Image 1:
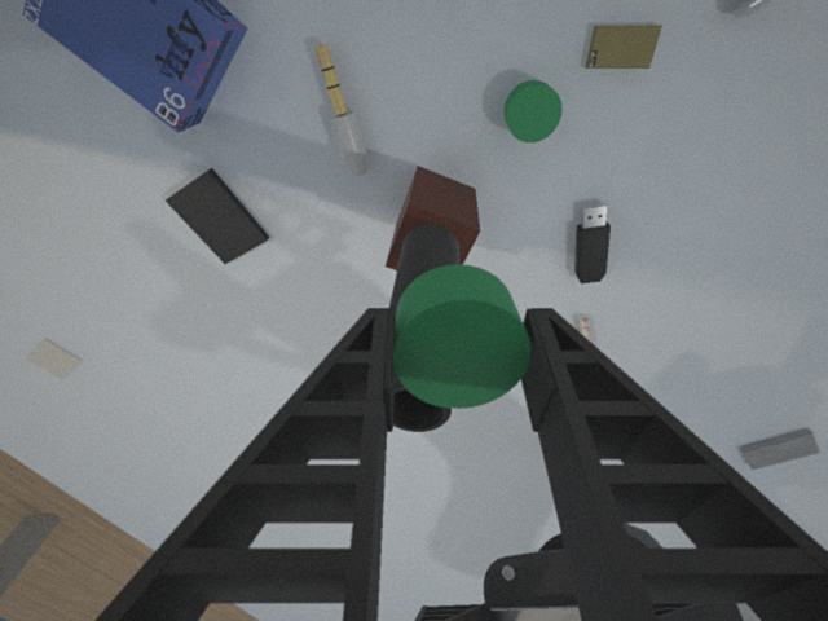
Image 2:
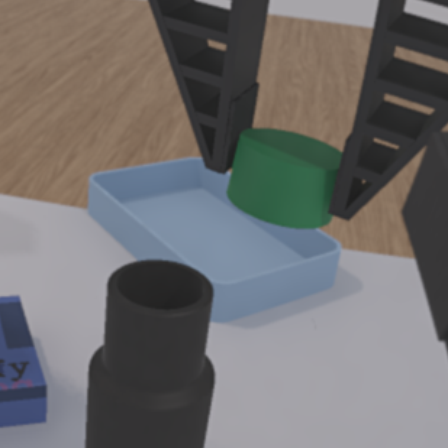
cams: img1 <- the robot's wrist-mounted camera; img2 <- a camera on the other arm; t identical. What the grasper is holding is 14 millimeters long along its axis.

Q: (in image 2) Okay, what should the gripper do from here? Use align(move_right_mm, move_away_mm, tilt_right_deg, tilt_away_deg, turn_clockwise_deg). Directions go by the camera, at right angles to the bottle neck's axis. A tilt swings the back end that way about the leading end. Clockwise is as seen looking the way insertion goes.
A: align(-22.4, -32.1, -6, -3, 0)
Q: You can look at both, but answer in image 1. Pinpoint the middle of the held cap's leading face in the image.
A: (454, 317)
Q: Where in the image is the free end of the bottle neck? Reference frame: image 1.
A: (414, 410)
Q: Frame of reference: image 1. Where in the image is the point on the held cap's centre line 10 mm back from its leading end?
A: (459, 345)
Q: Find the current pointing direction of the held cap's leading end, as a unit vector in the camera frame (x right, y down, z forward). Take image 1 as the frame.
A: [0.00, -0.53, 0.85]
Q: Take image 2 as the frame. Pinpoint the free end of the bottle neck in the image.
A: (160, 285)
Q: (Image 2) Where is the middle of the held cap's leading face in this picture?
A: (279, 205)
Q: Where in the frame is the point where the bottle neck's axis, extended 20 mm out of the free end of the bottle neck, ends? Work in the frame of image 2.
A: (169, 192)
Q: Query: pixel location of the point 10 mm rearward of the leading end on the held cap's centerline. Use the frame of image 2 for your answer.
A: (290, 164)
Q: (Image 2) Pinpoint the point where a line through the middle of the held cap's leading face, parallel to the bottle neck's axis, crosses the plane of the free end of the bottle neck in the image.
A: (275, 226)
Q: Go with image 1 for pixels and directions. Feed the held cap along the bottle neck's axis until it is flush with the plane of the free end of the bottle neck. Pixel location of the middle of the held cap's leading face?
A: (454, 302)
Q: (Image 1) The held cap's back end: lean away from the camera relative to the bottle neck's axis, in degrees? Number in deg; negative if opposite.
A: -5
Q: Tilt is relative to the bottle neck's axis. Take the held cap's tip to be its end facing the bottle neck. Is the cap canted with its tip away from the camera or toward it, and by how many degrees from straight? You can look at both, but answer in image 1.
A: Tip away from the camera, 5°
